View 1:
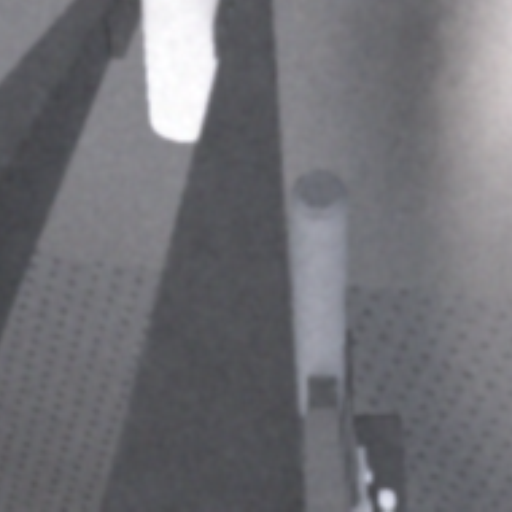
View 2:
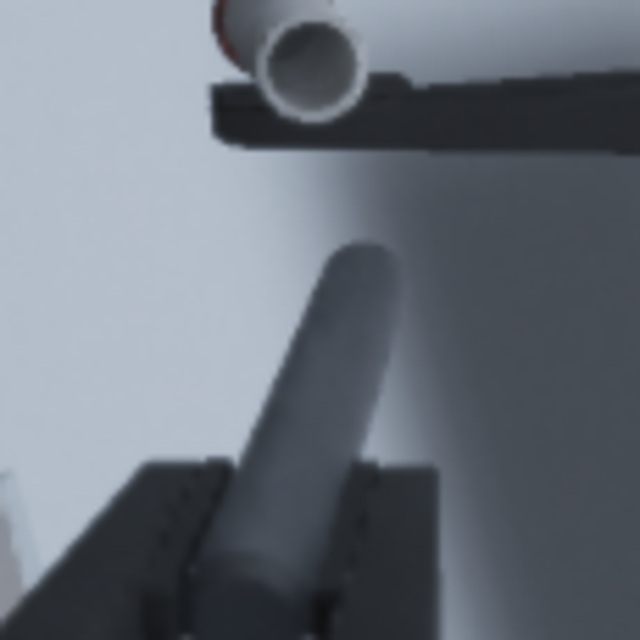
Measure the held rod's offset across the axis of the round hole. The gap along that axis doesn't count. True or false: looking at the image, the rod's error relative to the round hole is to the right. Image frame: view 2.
True

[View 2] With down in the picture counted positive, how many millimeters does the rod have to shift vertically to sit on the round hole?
-21.9 mm

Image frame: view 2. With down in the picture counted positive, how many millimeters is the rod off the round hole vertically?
21.9 mm

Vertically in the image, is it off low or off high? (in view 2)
Low

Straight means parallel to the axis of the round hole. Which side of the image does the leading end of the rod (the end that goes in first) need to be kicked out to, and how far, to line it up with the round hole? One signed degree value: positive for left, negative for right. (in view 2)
17°

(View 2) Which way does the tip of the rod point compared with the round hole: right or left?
Right

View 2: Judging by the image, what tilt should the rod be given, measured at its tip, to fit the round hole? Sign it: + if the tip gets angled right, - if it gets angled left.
-17°
